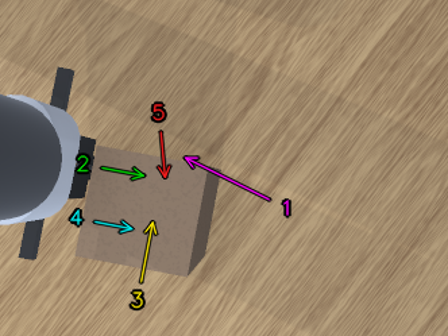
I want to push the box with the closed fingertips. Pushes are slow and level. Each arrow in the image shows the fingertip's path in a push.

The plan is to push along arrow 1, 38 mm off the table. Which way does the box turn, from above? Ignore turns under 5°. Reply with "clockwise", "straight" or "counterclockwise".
counterclockwise

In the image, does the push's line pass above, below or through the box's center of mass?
Above it

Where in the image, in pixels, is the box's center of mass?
(157, 207)

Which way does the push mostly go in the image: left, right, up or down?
left

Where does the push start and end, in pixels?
From (269, 199) to (185, 157)
